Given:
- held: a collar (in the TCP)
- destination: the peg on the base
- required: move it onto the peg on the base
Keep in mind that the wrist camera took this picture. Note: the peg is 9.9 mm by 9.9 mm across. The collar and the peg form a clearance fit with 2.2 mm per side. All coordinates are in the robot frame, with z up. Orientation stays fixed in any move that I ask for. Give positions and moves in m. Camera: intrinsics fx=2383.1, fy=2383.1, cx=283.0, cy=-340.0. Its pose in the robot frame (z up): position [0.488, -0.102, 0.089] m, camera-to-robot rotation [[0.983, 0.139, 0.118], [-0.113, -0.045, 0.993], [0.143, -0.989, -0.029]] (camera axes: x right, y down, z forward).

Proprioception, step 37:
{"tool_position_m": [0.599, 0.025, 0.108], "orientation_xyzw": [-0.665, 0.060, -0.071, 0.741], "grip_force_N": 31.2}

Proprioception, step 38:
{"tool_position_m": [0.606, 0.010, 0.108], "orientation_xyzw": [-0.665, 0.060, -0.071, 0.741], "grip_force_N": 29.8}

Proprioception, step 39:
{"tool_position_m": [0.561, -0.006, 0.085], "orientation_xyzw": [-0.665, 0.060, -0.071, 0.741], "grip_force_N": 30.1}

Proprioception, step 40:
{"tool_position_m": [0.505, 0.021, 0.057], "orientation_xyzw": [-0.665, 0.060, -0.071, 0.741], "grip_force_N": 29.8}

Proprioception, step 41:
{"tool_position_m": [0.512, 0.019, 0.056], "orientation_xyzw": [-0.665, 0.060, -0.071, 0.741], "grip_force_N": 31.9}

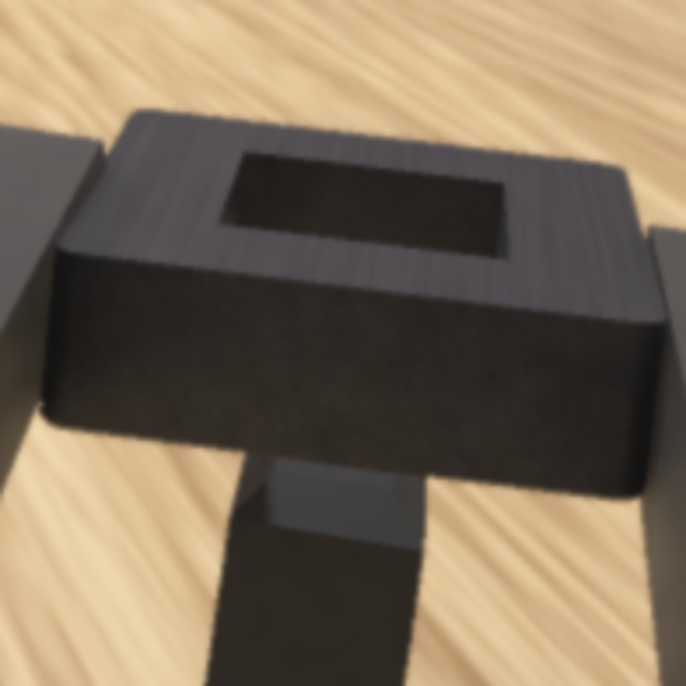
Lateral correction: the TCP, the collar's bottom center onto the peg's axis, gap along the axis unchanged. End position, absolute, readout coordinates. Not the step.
[0.512, 0.019, 0.056]

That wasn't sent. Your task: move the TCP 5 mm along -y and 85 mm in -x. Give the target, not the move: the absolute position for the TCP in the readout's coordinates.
[0.427, 0.014, 0.056]

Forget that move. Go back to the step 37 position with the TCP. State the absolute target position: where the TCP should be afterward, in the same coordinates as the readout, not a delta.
[0.599, 0.025, 0.108]
